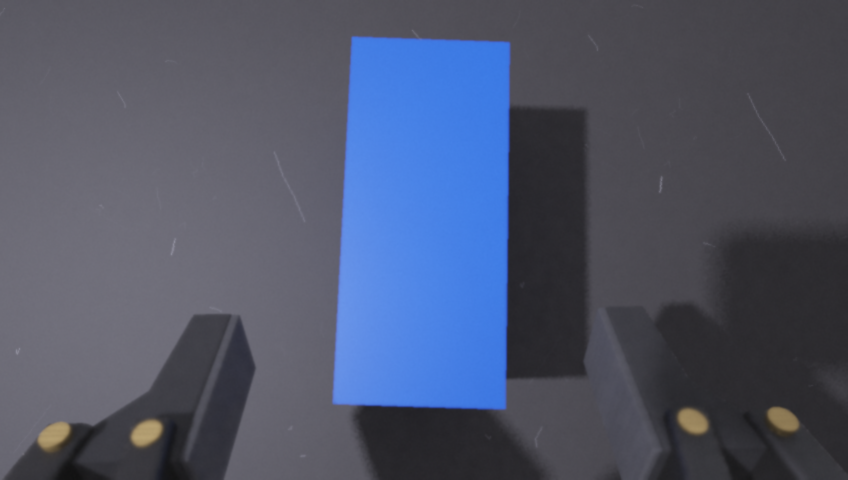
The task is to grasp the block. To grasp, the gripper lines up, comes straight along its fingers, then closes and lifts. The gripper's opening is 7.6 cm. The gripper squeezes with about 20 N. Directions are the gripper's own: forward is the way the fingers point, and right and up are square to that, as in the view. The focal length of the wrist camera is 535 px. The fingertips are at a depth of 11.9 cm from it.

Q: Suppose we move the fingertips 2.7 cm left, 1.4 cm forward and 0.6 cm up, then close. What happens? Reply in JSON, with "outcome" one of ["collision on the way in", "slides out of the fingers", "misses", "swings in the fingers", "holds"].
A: {"outcome": "collision on the way in"}

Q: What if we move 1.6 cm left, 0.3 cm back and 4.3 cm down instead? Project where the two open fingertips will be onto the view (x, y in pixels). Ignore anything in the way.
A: [220, 460] and [504, 454]

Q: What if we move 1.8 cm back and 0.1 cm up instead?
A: [225, 405] and [614, 397]

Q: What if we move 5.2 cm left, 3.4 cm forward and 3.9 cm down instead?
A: [136, 346] and [376, 341]

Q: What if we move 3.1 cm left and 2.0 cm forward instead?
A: [142, 284] and [445, 278]

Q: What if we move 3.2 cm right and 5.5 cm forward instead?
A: [396, 202] and [644, 197]

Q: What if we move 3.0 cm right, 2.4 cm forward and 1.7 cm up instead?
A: [384, 216] and [700, 211]

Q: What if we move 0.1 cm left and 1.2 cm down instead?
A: [255, 375] and [577, 369]
